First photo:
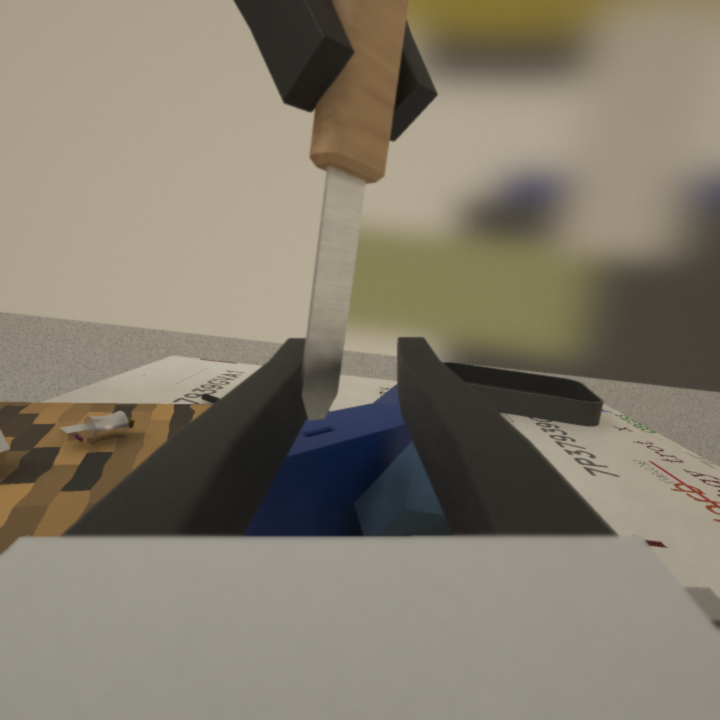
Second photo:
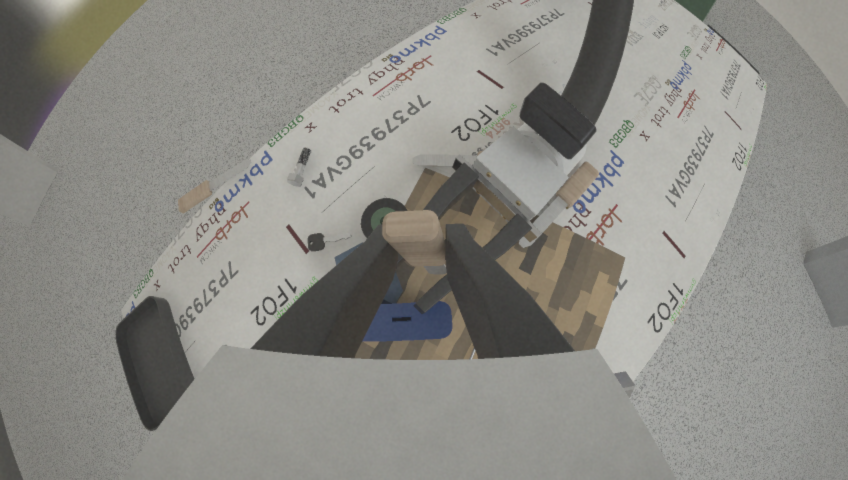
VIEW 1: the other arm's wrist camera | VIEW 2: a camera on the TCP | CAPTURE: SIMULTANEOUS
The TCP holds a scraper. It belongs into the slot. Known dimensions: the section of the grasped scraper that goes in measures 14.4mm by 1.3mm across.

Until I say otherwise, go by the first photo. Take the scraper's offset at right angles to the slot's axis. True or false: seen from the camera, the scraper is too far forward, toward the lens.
True
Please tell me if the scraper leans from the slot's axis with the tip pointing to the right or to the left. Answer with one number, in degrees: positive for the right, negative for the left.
-2
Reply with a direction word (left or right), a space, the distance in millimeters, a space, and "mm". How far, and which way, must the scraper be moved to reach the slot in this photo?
right 1.8 mm
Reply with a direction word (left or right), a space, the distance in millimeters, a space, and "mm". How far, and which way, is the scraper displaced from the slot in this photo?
left 1.8 mm
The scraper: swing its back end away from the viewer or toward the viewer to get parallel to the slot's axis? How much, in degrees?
toward, 3 deg
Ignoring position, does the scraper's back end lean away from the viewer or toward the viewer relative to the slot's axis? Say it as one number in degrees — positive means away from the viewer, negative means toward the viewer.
3
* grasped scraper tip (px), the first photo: (315, 419)
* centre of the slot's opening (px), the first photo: (319, 431)
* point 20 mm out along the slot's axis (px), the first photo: (324, 385)
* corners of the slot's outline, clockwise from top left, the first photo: (302, 433), (331, 426), (336, 429), (307, 436)
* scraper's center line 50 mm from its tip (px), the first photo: (336, 254)
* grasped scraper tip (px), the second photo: (439, 274)
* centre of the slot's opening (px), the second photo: (401, 319)
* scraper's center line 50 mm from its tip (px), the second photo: (432, 262)
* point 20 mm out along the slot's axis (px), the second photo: (397, 318)
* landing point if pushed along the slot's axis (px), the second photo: (440, 277)
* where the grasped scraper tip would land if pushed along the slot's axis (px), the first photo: (310, 482)
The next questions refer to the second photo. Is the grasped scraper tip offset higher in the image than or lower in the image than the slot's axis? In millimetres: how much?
higher, 35.3 mm
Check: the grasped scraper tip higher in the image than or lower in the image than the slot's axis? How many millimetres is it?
higher, 35.3 mm
